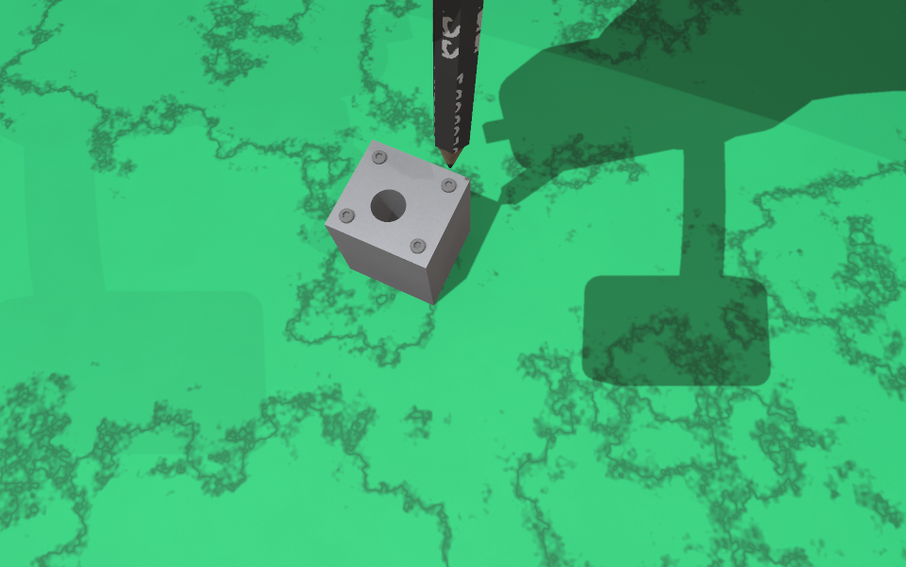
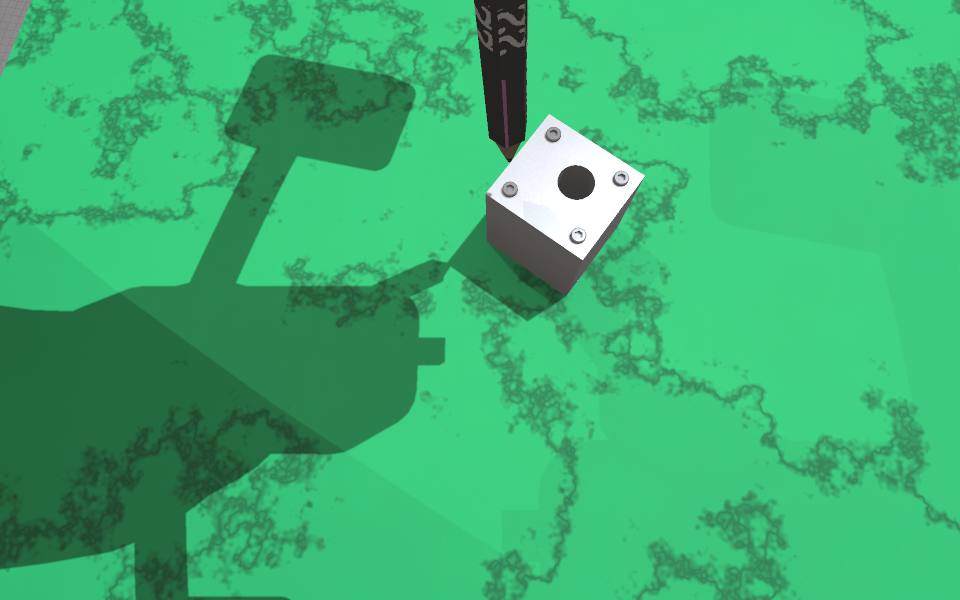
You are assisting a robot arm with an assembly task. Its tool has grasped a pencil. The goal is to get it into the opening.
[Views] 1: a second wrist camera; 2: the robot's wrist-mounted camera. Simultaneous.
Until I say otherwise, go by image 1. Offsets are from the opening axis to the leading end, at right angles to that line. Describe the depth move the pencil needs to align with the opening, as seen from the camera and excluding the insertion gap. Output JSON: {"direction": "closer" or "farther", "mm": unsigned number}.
{"direction": "closer", "mm": 1.3}
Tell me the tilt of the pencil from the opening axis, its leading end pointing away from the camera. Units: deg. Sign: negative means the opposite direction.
1
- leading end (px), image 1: [450, 166]
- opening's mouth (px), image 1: [388, 205]
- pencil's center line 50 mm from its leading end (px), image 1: [455, 56]
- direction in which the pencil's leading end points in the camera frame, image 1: [-0.03, 0.30, 0.95]
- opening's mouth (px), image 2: [576, 182]
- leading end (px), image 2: [509, 160]
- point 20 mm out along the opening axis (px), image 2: [585, 152]
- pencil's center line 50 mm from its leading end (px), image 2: [503, 48]
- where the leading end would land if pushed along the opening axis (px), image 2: [508, 184]
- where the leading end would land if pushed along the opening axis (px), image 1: [451, 191]
